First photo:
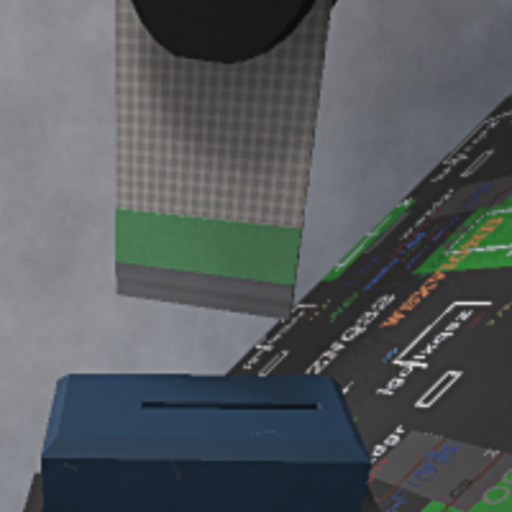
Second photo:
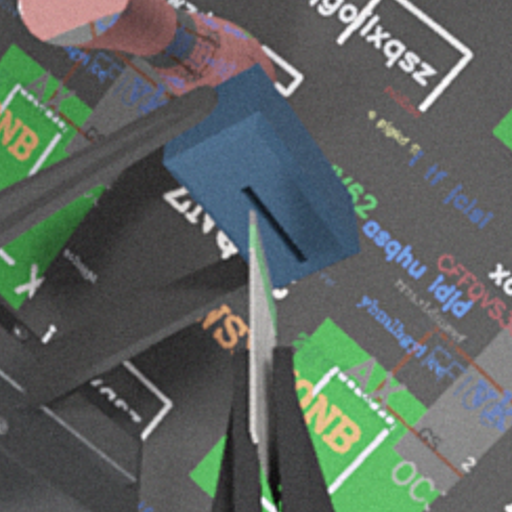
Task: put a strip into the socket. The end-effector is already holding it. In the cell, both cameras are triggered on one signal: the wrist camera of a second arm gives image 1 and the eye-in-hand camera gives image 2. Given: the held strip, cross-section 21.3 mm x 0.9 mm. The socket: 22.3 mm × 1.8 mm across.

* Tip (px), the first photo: [200, 305]
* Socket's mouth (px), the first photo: [230, 404]
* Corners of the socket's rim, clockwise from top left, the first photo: [142, 400], [317, 402], [319, 409], [142, 406]
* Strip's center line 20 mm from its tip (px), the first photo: [211, 116]
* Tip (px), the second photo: [262, 256]
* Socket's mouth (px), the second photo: [275, 227]
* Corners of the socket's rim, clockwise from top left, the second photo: [241, 190], [249, 186], [308, 262], [300, 265]
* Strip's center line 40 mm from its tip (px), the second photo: [265, 431]
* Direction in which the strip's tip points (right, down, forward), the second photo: [-0.02, -0.78, 0.63]
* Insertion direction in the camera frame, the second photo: [-0.02, -0.78, 0.63]
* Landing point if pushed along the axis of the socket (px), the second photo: [262, 212]
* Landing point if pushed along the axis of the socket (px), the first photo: [194, 405]
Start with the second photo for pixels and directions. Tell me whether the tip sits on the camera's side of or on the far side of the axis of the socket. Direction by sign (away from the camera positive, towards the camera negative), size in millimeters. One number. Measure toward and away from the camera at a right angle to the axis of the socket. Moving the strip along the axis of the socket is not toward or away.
-4
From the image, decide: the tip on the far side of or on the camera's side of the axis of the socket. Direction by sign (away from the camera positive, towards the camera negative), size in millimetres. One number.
-4
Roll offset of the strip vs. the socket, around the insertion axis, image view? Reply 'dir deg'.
cw 22
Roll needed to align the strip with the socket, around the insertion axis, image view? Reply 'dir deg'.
ccw 22
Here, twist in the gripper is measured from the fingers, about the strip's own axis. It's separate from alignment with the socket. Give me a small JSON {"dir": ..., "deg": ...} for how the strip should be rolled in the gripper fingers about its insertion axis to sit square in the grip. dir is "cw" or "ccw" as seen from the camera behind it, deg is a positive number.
{"dir": "cw", "deg": 8}
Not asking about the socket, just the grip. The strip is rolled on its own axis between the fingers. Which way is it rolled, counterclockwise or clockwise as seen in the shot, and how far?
Counterclockwise, 8°
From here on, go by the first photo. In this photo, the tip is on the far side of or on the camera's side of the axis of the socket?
Camera's side
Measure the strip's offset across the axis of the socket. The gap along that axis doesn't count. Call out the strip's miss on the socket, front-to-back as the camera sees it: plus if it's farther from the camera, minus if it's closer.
-1 mm
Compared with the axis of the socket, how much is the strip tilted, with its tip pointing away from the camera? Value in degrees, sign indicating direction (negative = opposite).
0
